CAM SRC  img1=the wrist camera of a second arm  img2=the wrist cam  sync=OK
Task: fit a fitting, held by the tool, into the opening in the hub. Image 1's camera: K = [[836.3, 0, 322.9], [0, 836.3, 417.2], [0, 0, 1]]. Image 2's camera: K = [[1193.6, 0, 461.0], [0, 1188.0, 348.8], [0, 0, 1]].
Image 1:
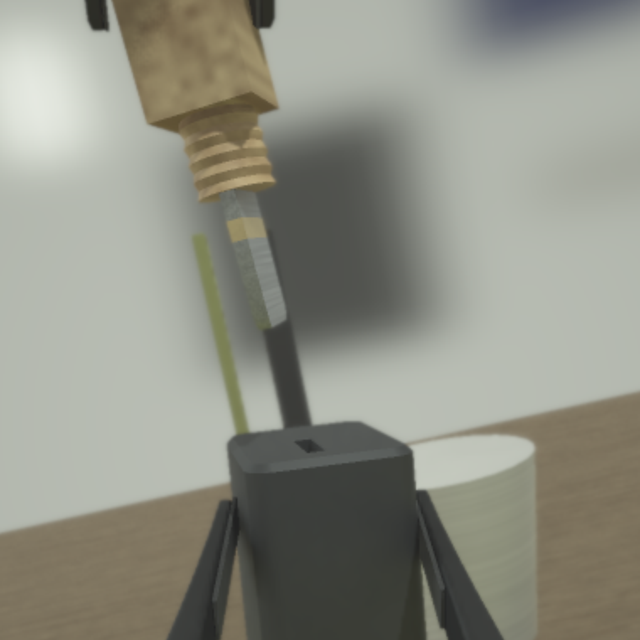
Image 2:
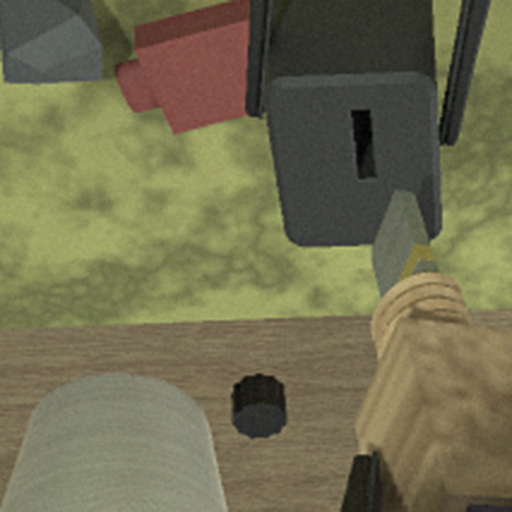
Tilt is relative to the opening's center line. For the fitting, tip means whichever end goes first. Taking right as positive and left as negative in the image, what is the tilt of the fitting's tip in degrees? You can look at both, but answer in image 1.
10°

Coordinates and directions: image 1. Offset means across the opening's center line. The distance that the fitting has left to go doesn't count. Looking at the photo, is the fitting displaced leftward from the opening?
Yes

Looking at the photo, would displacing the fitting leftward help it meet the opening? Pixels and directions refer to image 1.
No

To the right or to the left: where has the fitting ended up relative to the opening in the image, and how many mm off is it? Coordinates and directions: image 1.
To the left, 4.3 mm

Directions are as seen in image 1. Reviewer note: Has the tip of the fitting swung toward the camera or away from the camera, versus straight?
The tip has swung 2° away from the camera.

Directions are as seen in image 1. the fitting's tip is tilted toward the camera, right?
no

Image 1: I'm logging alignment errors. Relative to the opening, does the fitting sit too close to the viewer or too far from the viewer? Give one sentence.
It sits too close to the viewer.

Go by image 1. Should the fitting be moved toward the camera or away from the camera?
away from the camera

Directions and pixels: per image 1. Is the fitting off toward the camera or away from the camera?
toward the camera
